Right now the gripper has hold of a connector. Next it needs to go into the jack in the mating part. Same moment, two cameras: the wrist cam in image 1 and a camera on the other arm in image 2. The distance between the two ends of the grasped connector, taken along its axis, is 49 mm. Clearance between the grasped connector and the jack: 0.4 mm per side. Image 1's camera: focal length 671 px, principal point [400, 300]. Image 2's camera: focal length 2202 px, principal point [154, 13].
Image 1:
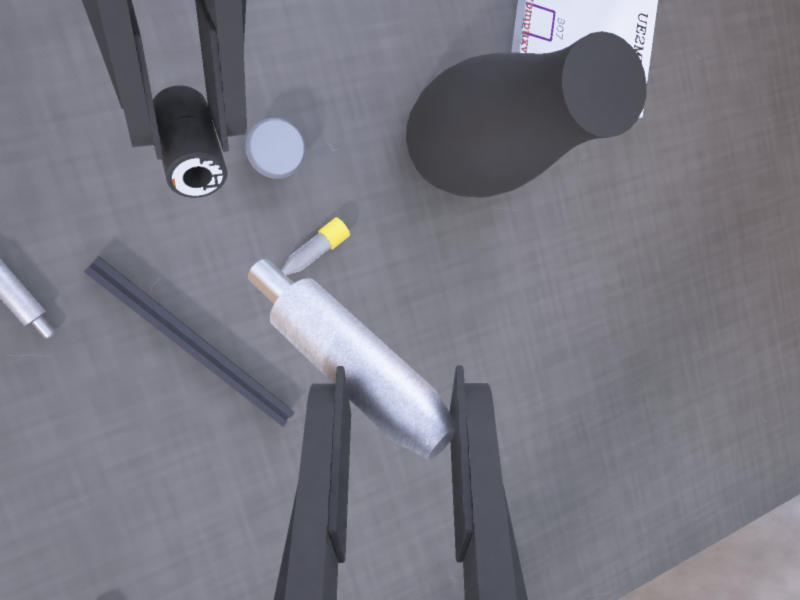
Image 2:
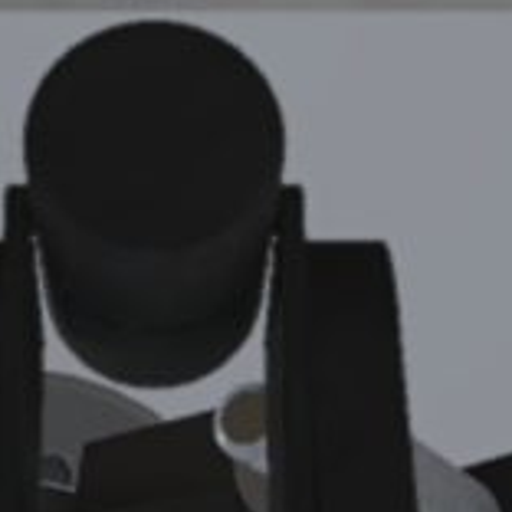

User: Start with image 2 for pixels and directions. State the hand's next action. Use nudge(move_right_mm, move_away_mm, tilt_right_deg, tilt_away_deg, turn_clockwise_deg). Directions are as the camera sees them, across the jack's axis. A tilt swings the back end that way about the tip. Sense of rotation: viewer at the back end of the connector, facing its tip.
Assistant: nudge(-6.4, 0.5, -25, -1, 0)
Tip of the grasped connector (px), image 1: [256, 268]
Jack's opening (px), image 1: [197, 177]
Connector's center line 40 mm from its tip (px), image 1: [404, 406]
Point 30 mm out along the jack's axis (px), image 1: [225, 284]
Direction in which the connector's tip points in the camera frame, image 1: [-0.71, -0.60, 0.37]
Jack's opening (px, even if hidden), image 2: [154, 283]
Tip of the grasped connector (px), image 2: [245, 418]
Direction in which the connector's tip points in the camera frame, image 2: [-0.43, -0.39, -0.82]
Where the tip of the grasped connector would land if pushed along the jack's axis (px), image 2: [264, 301]
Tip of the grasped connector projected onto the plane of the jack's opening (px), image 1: [227, 169]
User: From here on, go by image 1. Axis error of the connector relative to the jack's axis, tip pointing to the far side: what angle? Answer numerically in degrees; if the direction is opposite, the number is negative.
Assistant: -2
